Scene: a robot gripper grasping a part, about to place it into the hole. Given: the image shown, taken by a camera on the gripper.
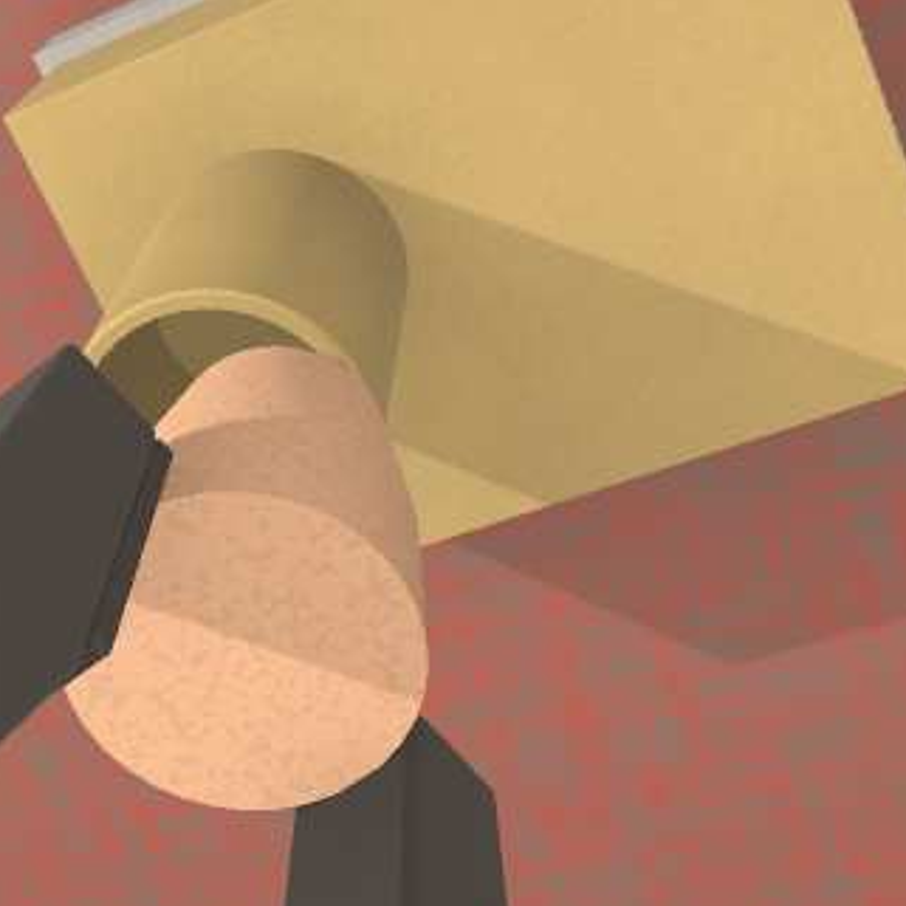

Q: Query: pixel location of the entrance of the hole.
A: (218, 440)
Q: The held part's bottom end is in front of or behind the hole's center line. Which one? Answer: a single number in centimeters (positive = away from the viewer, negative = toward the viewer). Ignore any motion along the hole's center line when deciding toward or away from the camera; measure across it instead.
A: -0.17
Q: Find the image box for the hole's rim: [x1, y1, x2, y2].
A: [80, 308, 360, 563]
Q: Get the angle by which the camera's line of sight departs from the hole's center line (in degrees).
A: 29°
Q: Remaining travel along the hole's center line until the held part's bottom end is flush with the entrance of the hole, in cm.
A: 0.06 cm
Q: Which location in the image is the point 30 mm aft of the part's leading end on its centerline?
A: (239, 656)
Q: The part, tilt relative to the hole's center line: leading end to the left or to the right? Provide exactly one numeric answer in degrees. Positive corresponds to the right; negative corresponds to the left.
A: -2
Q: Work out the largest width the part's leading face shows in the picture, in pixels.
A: 214 px
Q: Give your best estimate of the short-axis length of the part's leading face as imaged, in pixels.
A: 189 px
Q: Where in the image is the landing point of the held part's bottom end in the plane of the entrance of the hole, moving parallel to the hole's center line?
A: (280, 441)
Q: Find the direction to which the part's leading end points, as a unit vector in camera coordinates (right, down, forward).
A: [0.10, -0.35, 0.93]
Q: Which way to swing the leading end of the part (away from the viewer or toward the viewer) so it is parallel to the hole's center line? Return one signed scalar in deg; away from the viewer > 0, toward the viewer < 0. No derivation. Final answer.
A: -1
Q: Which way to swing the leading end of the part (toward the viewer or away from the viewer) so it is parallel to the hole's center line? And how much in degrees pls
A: toward, 1°
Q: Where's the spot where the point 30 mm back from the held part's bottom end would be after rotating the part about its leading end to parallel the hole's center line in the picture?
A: (219, 658)
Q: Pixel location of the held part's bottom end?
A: (279, 444)
